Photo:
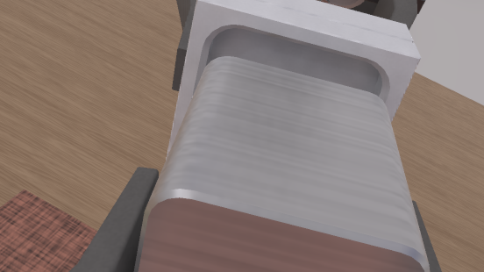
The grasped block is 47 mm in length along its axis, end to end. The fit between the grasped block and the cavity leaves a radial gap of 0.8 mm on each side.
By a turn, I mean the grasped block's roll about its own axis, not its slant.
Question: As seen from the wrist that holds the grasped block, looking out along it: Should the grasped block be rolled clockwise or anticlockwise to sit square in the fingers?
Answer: anticlockwise

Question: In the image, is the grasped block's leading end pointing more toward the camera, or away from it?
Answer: away
